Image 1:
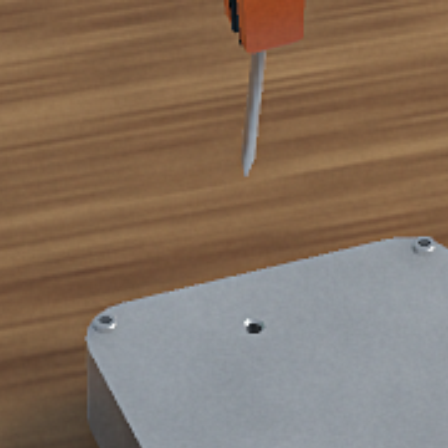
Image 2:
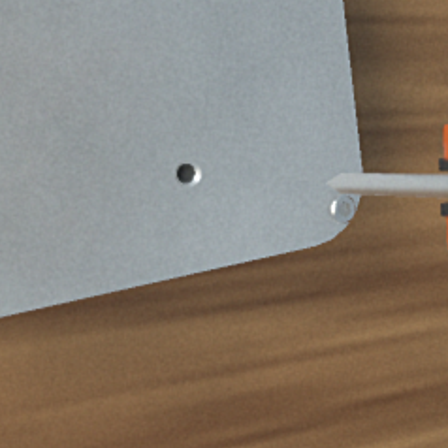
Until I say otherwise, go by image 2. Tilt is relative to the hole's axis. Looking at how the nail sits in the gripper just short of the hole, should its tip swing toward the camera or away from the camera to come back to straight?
Its tip should swing 2° toward the camera.
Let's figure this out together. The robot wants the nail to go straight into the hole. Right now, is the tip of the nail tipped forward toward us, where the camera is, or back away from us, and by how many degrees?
Back away from us, 2 degrees.
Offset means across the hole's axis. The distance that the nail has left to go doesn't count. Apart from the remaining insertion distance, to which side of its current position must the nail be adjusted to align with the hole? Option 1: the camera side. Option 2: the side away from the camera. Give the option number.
1
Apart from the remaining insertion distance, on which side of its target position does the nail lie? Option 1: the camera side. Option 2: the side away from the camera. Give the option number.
2
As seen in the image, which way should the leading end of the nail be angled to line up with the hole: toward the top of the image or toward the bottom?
top
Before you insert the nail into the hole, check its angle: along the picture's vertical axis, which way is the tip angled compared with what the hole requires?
Down
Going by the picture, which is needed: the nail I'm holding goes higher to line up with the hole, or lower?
lower
